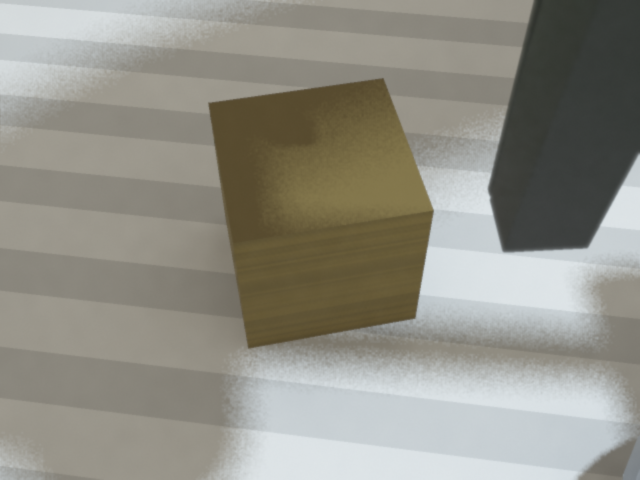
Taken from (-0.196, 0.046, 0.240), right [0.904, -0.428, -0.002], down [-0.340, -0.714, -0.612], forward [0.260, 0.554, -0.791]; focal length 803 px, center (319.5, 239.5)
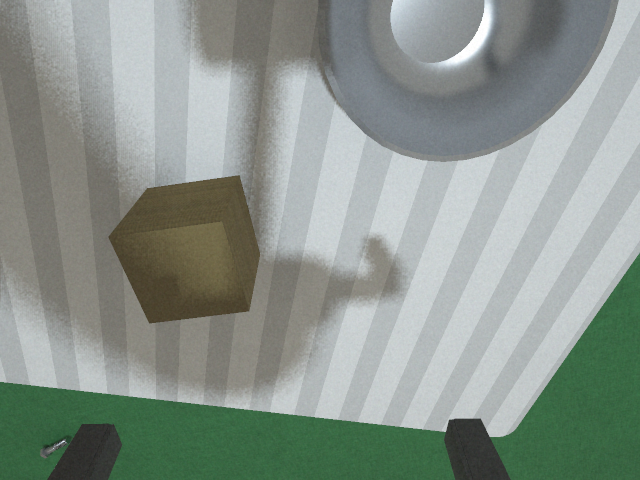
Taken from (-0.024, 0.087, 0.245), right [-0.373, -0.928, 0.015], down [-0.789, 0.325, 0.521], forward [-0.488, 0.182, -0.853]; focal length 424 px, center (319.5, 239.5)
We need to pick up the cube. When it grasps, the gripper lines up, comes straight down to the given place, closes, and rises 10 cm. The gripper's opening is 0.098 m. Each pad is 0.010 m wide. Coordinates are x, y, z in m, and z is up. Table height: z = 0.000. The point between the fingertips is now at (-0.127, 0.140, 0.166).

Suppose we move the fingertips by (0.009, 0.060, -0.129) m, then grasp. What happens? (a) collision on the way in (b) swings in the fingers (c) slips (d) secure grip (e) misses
d

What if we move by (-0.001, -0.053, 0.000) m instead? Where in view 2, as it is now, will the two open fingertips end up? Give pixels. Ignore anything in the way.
(282, 388) and (634, 383)

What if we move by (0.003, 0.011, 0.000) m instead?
(81, 436) and (408, 431)

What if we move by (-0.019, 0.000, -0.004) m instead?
(159, 454) and (455, 450)
